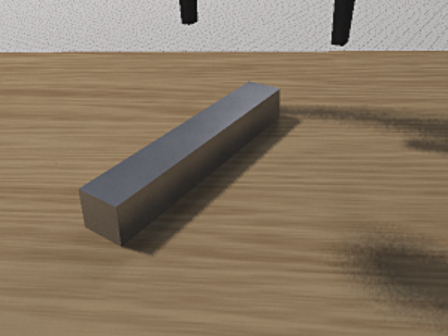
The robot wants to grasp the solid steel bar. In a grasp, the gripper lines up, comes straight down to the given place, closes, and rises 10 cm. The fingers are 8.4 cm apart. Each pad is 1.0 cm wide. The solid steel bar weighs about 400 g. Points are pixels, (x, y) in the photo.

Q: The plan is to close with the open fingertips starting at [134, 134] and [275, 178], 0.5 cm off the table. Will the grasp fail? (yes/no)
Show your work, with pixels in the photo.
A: Way in: clear.
The fingers overlap it by 1.4 cm from their tips.
Width at the pads: 2.0 cm
Once gripped, the pads press on it head-on.
Weight: about 400 g
Center of mass: [199, 146], 0.0 cm horizontally from the middle of where it's gripped
The pads can hold that.
Answer: no
